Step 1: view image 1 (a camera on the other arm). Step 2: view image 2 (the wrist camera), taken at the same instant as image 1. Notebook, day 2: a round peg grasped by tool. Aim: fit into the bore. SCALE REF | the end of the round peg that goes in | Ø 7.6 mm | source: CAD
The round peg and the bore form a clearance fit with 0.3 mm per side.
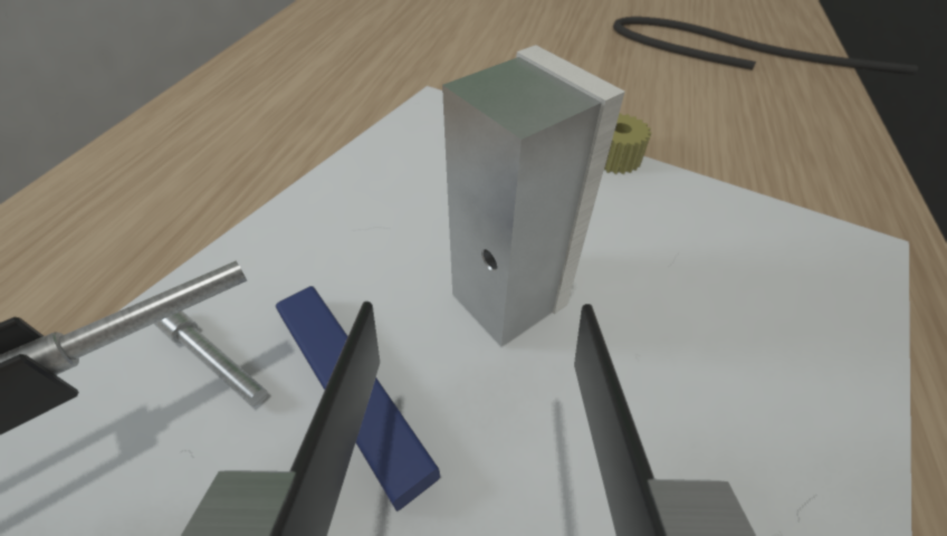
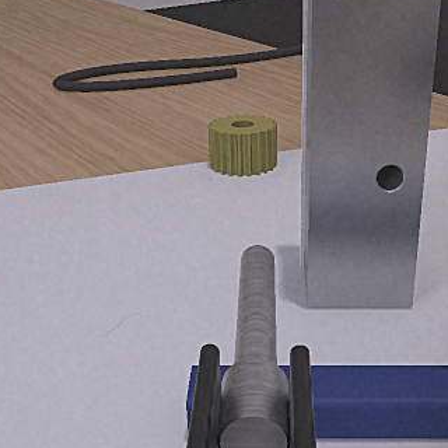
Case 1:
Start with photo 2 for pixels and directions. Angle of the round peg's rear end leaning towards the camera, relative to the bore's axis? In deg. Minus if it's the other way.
2
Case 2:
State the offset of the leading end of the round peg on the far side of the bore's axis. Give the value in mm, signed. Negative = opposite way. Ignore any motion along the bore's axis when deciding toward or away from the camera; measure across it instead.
-16.0
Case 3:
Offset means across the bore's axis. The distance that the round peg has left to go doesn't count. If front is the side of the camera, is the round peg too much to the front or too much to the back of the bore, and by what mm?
Too much to the front, 16.0 mm.
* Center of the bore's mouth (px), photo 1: (489,260)
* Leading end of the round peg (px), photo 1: (241,270)
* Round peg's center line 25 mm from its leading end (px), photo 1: (160,307)
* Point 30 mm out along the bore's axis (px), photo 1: (419,300)
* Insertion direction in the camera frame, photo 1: [0.79, -0.46, 0.40]
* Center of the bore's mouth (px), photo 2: (390,178)
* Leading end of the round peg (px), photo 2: (257,260)
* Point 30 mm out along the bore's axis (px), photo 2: (404,217)
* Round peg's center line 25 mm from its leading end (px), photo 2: (256,314)
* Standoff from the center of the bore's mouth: 72.9 mm
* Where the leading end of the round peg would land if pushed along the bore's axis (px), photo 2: (261,152)
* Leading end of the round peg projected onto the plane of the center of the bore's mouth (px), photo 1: (426,185)
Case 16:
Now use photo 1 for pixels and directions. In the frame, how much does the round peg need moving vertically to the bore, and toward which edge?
35.9 mm, toward the bottom edge
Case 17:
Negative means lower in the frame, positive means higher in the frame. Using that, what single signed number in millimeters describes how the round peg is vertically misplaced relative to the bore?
+35.9 mm
